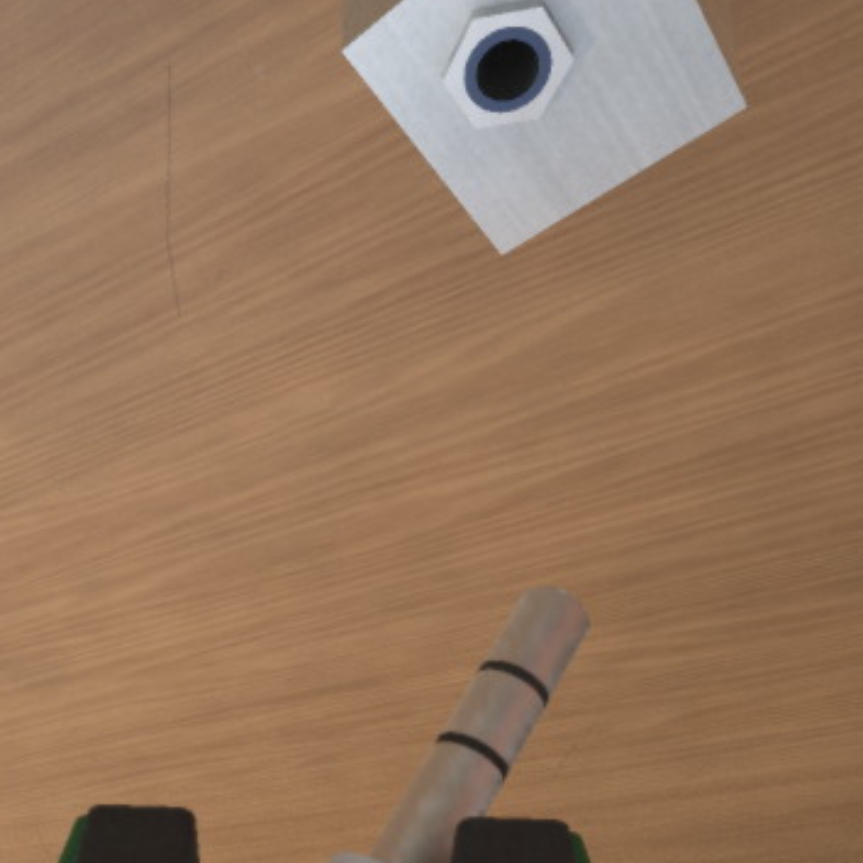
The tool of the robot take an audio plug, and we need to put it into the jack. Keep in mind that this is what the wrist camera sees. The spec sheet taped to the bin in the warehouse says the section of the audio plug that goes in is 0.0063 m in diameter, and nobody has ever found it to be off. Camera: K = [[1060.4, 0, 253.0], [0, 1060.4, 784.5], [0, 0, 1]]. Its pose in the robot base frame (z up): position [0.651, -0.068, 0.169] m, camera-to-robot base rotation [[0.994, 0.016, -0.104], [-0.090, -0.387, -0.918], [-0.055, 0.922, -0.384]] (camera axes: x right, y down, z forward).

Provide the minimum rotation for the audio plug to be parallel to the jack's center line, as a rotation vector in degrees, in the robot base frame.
[0, 28, 0]

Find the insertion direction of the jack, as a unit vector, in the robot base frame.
[0.00, 0.00, -1.00]

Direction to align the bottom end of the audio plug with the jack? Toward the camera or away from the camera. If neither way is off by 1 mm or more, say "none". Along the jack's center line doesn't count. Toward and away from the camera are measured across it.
none

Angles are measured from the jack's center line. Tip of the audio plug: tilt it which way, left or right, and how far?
27° to the left

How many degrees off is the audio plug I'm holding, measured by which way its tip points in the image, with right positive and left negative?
27°

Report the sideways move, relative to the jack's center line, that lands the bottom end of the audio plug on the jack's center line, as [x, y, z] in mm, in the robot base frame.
[-2.0, 0.3, 0.0]

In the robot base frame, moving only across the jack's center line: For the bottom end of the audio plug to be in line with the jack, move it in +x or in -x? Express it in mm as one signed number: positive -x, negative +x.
2

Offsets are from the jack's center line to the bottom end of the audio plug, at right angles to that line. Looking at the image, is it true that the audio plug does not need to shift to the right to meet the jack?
Yes

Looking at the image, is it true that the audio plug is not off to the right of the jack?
No
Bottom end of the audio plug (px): (559, 604)
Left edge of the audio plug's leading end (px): (535, 597)
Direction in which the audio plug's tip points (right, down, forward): [0.52, -0.80, 0.29]
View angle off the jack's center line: 34°

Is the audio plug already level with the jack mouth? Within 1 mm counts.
No
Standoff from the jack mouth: 69 mm
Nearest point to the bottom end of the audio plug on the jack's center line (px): (536, 601)
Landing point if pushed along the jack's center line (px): (524, 73)
